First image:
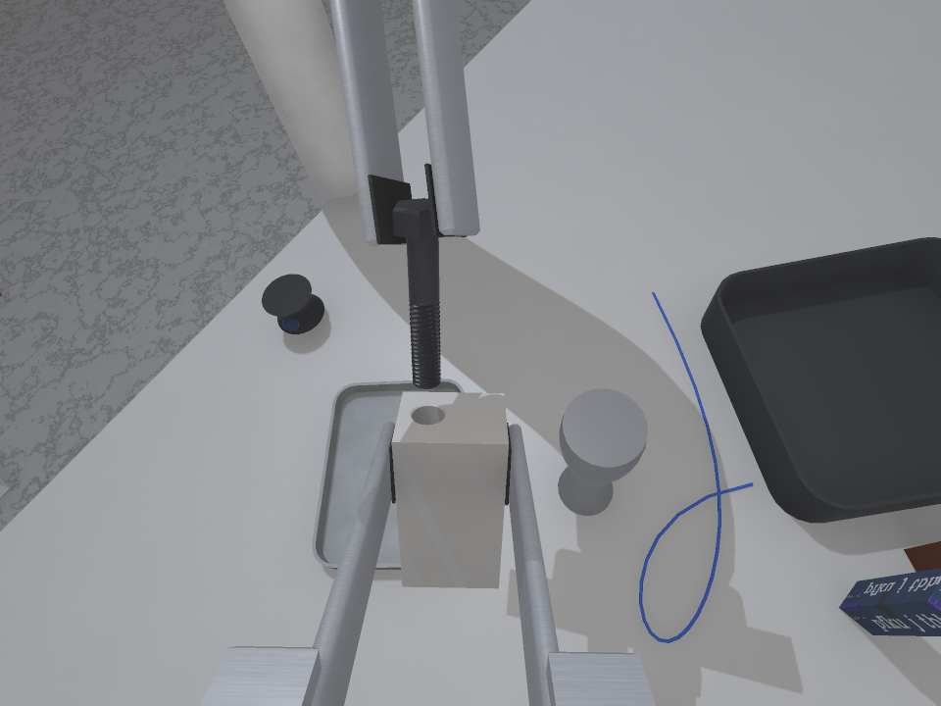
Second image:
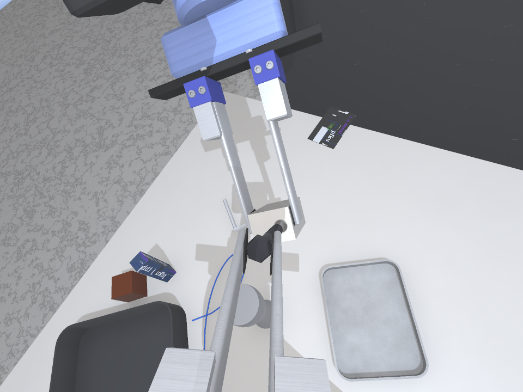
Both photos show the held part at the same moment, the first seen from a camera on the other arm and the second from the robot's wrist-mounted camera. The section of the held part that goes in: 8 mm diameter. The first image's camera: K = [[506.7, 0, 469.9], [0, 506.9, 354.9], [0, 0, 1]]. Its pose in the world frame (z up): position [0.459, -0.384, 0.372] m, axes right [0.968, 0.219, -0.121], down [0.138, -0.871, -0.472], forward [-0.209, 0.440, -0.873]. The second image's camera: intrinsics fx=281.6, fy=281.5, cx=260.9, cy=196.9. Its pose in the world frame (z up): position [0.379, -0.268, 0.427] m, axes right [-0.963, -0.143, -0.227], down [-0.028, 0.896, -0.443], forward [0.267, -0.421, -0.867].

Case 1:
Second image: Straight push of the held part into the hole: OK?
Yes. It's lined up and straight, so push it straight in.
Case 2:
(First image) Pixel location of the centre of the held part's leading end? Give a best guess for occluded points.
[426, 381]
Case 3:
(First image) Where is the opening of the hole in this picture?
[428, 413]
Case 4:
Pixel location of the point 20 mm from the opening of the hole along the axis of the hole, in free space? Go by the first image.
[426, 353]
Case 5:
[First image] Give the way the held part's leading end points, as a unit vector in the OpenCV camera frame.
[-0.02, 0.87, 0.49]
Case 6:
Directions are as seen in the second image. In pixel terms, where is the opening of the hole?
[280, 226]
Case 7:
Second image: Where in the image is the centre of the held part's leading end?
[277, 229]
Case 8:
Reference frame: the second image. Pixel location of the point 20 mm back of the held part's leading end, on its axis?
[270, 236]
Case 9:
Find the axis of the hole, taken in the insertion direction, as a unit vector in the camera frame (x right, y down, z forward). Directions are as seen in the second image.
[0.27, -0.12, 0.96]
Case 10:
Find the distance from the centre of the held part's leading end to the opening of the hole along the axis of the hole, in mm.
11.0
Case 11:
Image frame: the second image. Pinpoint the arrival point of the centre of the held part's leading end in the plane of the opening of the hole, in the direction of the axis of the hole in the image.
[280, 226]
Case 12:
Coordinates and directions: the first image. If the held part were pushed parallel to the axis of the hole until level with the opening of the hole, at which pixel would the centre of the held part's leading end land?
[427, 414]
